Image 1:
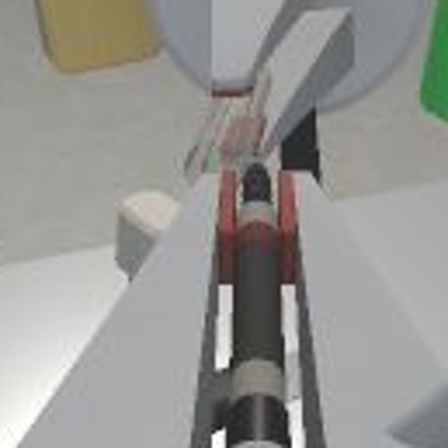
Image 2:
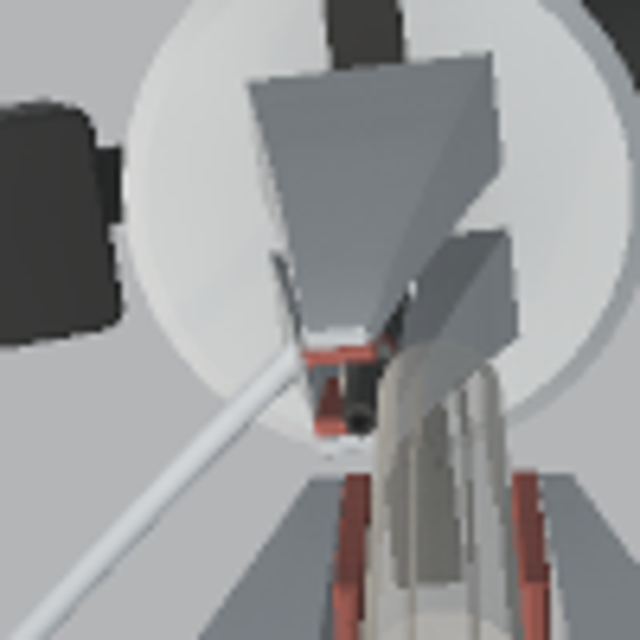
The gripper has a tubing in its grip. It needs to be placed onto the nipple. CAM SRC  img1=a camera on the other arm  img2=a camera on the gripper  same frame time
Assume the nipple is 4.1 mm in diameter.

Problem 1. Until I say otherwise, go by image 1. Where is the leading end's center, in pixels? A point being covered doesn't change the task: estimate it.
(214,170)

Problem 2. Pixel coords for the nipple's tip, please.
(256,173)

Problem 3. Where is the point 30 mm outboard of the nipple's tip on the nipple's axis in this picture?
(256,104)

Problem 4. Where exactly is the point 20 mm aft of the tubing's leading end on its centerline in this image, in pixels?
(230,128)

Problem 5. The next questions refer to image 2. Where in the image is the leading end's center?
(440,397)

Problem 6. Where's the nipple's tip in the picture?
(360,420)

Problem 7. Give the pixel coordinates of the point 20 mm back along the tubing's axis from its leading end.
(441,494)

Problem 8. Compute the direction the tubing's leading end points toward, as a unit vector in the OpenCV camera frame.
[0.01, -0.43, 0.90]

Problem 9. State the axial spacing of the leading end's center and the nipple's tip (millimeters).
21

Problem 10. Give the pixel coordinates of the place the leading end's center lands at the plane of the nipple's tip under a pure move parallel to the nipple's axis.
(442,338)

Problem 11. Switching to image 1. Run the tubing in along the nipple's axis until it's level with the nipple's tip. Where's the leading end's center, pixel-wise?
(209,227)

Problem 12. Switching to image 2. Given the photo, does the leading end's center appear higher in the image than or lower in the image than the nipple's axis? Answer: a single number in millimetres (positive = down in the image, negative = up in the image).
-8

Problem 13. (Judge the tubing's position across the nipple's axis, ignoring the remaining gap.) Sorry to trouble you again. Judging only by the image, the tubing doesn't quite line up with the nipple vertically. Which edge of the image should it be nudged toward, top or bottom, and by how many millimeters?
Bottom, 8 mm

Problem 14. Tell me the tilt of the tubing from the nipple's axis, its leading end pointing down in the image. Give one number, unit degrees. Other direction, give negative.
-6

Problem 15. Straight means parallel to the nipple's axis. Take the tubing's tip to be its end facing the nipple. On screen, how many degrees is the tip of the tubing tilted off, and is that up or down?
6°, up

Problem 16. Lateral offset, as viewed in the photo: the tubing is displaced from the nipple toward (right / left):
Right

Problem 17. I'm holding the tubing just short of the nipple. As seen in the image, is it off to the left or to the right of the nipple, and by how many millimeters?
To the right, 8 mm

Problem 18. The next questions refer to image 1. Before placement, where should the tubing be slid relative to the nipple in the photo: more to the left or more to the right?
It should be slid more to the right.

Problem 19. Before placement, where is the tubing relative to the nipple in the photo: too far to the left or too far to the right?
It's too far to the left.
